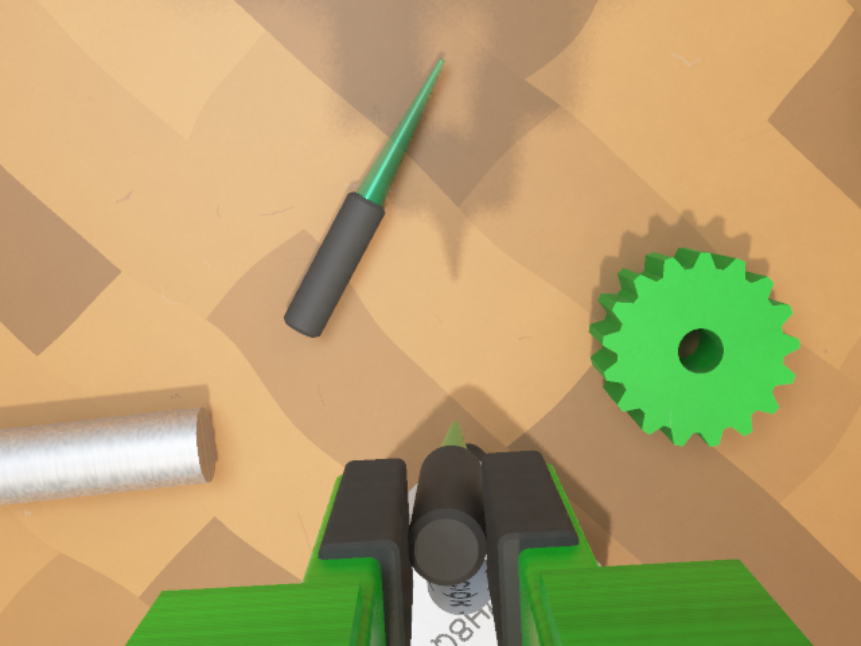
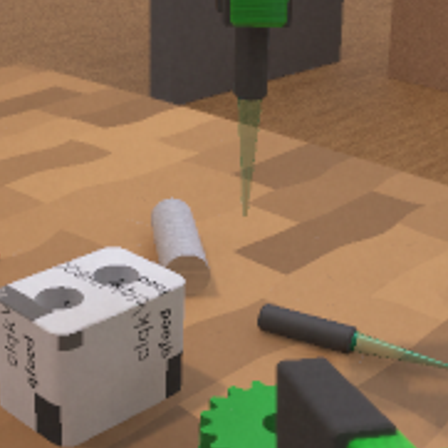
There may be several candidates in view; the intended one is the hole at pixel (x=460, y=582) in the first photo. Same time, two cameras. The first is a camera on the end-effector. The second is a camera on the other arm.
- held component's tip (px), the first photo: (455,424)
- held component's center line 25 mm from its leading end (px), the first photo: (453,456)
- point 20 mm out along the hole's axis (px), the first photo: (462,619)
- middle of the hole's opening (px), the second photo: (116,275)
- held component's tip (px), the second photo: (244,216)
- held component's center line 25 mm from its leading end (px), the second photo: (248,135)
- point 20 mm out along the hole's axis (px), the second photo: (116,214)
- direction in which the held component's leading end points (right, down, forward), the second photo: [0.01, 0.92, 0.39]
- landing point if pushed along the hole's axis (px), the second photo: (241,276)
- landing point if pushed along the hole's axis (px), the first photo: (454,404)
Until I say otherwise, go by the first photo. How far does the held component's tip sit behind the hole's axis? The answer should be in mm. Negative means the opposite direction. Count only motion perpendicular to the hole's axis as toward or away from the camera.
-38.6
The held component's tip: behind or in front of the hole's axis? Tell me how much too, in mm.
38.6 mm in front
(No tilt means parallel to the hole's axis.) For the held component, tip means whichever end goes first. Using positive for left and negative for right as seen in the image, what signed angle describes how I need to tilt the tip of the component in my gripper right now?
1.6°
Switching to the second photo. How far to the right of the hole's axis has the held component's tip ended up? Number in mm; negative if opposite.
38.5
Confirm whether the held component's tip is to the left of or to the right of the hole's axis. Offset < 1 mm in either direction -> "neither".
right
